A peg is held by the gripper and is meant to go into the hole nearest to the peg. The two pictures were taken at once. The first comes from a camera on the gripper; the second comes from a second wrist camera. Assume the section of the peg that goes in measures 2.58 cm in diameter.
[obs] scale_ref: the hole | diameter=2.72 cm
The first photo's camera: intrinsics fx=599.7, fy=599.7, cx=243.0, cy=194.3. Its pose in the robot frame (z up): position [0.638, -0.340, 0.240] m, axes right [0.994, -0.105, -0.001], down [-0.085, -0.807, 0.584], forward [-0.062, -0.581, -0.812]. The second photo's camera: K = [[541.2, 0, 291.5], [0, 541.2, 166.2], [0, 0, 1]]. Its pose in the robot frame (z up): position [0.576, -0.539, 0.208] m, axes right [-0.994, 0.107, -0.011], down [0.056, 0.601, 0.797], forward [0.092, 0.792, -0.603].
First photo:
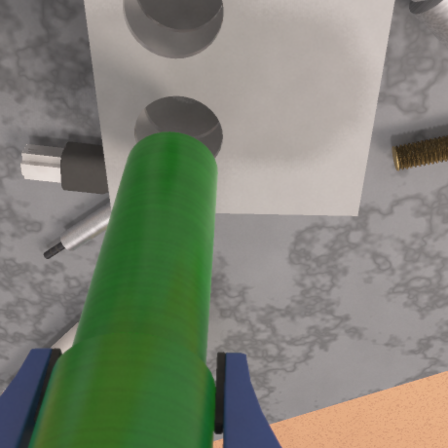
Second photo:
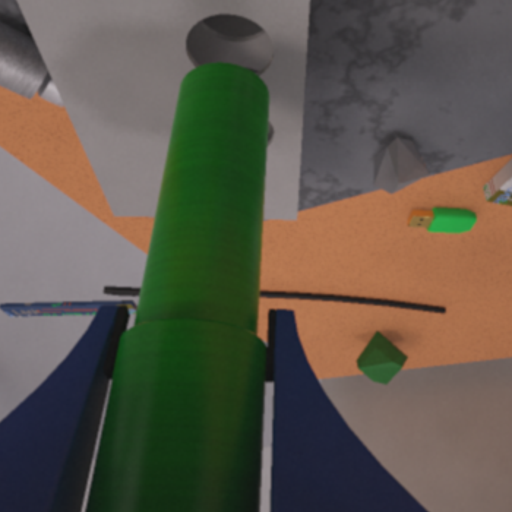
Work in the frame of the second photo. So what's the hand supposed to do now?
It's lined up and straight, so slide it straight in.
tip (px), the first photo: (172, 171)
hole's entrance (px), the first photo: (178, 136)
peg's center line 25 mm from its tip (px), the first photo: (162, 227)
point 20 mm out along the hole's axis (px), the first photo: (172, 172)
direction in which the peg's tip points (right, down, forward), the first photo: [0.00, -0.58, 0.81]
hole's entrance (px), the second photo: (229, 50)
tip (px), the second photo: (224, 96)
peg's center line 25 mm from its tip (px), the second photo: (216, 165)
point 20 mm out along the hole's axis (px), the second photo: (224, 97)
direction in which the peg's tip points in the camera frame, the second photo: [0.01, -0.80, 0.60]
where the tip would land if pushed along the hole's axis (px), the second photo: (230, 50)
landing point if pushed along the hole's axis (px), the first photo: (178, 136)
